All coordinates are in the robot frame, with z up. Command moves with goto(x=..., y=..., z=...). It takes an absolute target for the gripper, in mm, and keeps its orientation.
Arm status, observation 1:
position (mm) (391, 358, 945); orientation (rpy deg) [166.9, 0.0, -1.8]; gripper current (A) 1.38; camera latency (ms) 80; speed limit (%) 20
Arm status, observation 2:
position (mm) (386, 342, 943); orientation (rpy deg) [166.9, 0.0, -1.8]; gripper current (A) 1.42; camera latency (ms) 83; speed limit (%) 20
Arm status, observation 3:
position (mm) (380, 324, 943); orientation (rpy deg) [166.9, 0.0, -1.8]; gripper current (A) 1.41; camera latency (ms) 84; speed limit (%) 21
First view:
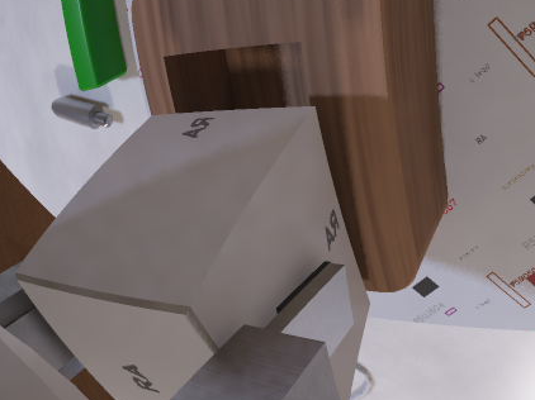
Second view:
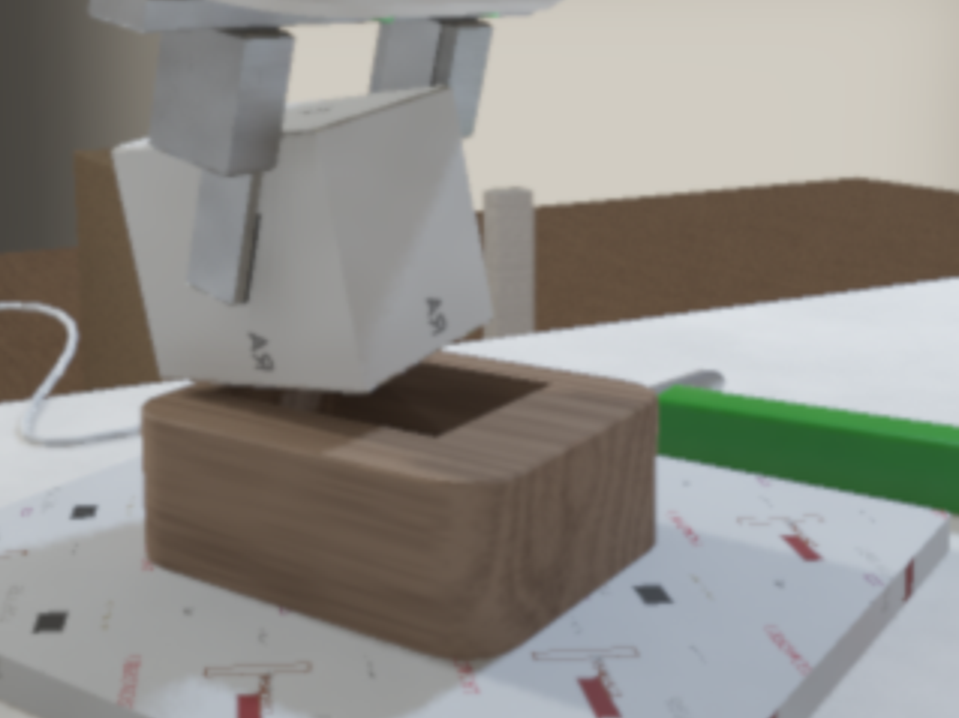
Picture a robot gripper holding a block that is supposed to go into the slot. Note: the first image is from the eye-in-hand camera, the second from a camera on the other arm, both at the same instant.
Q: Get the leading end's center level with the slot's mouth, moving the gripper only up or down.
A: goto(x=380, y=324, z=935)
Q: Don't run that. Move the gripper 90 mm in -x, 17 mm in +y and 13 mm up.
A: goto(x=290, y=341, z=956)
